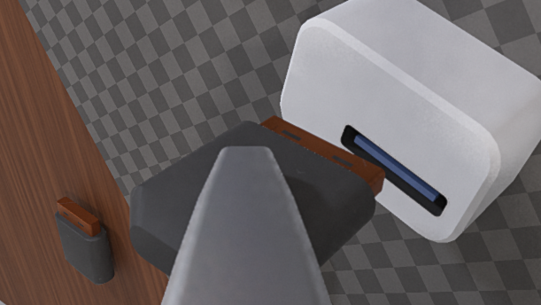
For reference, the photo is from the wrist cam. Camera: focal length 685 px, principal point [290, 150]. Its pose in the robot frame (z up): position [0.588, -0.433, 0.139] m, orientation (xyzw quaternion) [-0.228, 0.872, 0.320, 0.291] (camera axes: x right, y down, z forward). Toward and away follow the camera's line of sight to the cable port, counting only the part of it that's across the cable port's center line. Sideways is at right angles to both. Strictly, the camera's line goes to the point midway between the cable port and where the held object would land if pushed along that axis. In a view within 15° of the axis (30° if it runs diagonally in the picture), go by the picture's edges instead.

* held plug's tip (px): [325, 152]
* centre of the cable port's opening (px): [391, 169]
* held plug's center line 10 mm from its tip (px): [296, 173]
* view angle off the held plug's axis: 45°
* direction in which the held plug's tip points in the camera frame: [0.60, -0.43, 0.67]
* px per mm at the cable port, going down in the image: 4.4

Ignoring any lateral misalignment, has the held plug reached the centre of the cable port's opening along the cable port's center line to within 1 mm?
no
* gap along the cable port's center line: 16.5 mm
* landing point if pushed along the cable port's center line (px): [370, 120]

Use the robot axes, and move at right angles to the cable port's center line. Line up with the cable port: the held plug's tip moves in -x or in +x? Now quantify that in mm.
9.3 mm -x

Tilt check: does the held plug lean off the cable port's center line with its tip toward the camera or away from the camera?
away

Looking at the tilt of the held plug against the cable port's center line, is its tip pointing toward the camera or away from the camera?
away

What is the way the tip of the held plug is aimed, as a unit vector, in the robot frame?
[0.05, 0.04, -1.00]

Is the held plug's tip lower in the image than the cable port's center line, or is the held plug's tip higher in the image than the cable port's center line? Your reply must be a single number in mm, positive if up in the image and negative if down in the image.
+11.7

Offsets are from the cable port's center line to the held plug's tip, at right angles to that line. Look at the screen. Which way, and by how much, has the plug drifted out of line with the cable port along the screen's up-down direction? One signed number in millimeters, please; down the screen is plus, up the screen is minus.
-11.7 mm

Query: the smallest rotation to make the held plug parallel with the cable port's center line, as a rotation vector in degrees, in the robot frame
[-2, 3, 0]

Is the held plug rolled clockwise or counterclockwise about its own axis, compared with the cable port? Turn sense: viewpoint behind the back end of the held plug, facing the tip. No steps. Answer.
counterclockwise

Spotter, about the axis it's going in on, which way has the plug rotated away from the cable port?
Counterclockwise

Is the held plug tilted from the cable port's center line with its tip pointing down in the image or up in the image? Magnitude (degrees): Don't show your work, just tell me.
2° up

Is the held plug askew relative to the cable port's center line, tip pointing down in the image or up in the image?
up

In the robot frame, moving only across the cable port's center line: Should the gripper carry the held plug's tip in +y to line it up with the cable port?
yes
